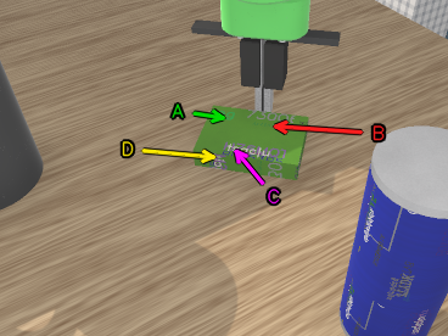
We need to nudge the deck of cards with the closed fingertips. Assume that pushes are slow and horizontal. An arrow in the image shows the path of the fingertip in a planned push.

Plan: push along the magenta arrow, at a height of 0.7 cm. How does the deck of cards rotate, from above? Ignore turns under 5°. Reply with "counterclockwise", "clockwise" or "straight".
clockwise
